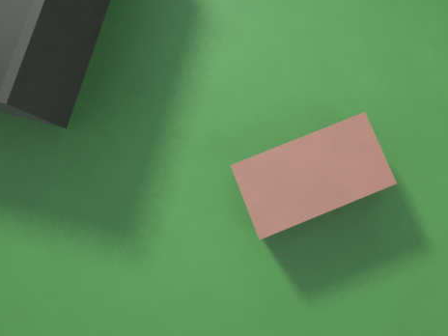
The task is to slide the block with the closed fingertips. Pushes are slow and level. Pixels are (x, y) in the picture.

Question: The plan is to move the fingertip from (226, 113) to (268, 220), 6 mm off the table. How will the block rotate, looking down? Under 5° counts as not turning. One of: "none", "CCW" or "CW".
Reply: CCW
